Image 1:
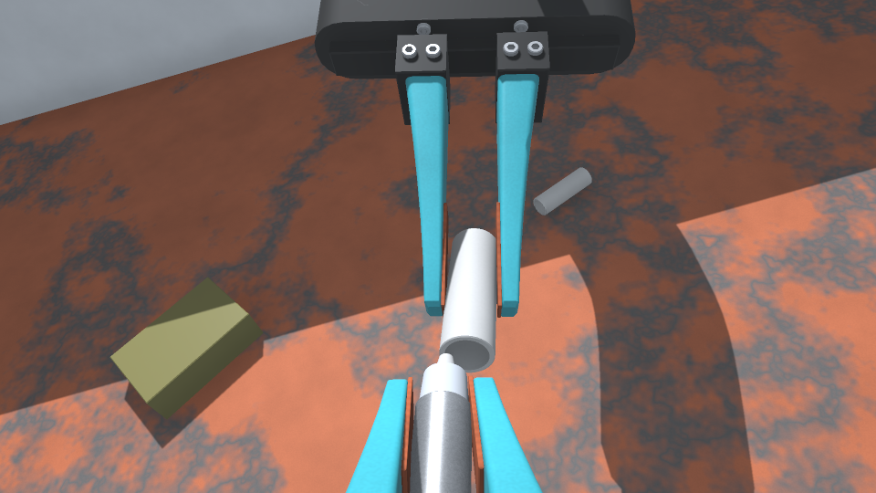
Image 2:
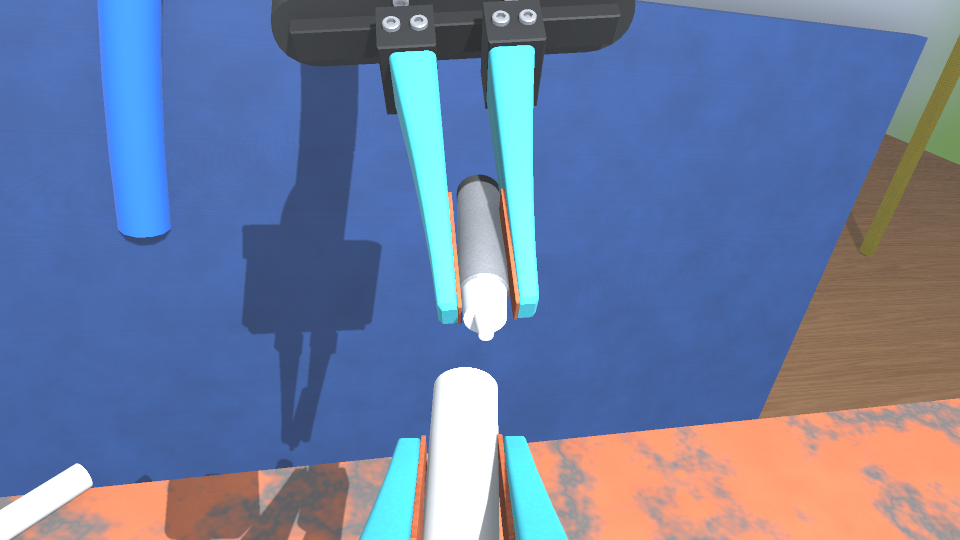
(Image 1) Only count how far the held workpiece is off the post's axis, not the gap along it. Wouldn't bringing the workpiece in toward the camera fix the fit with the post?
Yes

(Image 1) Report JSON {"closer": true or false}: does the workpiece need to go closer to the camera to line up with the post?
{"closer": true}

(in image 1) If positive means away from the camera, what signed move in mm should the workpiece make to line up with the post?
-8.5 mm

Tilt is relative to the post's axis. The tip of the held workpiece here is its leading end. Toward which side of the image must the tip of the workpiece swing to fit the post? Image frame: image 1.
Right

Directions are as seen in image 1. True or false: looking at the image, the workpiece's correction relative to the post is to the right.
False

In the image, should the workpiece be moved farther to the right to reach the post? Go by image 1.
No

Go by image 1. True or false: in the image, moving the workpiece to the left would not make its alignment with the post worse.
True
